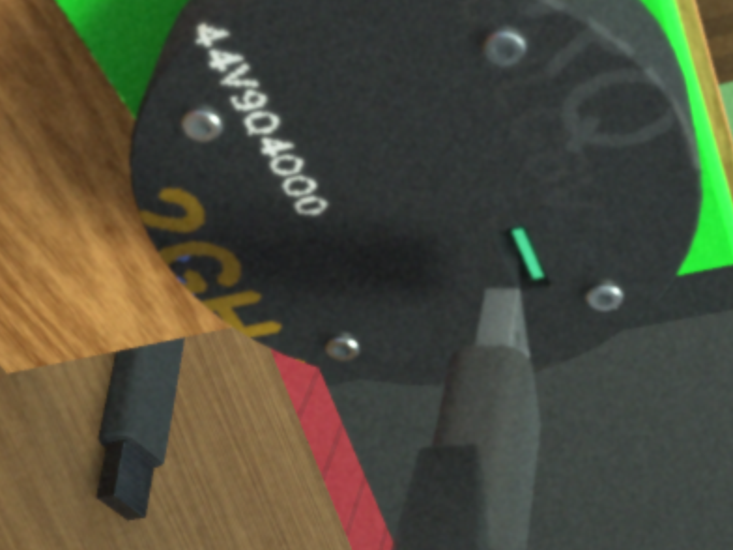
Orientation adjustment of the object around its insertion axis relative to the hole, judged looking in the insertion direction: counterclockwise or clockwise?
counterclockwise
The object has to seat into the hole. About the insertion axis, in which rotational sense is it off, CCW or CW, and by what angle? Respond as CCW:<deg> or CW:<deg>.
CW:11
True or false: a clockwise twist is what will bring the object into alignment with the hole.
False
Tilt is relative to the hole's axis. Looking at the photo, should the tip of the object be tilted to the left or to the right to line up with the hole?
To the left.
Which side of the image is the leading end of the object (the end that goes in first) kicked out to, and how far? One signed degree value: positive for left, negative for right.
-5°
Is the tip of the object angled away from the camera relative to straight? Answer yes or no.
yes
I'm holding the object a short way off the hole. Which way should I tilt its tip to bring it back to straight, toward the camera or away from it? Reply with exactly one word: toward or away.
toward
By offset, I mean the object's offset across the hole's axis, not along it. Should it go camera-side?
Yes.
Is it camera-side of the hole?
No.
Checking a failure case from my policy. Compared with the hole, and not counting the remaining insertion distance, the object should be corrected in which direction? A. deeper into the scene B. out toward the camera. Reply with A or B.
B
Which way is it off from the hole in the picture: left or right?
Left
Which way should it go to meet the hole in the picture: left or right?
Right
